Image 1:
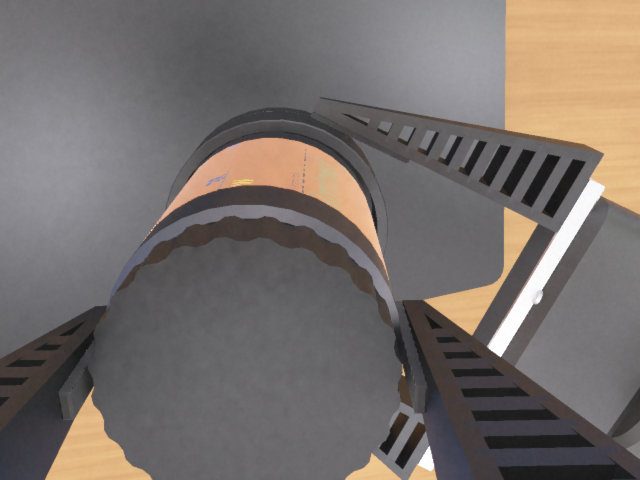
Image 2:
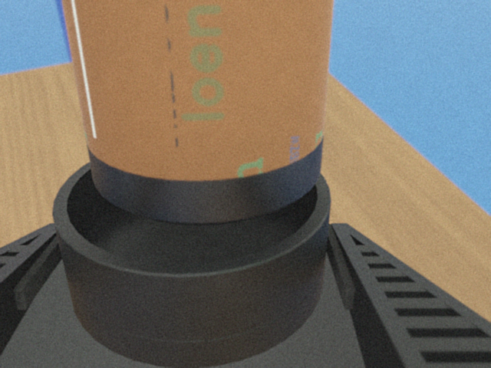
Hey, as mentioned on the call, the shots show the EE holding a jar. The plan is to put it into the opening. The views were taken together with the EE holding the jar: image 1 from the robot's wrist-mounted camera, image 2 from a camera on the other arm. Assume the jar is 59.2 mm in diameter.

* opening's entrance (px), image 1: (276, 232)
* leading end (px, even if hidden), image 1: (275, 224)
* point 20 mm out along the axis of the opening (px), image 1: (273, 253)
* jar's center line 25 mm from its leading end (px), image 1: (270, 251)
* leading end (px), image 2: (208, 168)
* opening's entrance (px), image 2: (194, 187)
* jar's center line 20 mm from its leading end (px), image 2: (205, 96)
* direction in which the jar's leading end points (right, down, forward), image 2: [0.01, 0.88, 0.48]
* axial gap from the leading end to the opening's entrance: 4.9 mm
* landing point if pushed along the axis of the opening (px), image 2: (209, 184)
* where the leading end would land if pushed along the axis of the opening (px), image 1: (276, 219)

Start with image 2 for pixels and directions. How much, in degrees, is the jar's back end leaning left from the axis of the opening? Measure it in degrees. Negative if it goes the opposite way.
0

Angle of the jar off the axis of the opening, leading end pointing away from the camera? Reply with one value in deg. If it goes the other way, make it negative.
-1

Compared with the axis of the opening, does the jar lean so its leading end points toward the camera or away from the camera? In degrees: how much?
1 degree toward

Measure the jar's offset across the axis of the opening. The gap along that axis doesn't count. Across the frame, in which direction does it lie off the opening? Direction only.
right

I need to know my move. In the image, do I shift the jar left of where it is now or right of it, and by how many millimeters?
Left of it, 4.0 mm

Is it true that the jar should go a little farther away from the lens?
No

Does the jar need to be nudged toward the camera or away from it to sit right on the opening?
Toward it
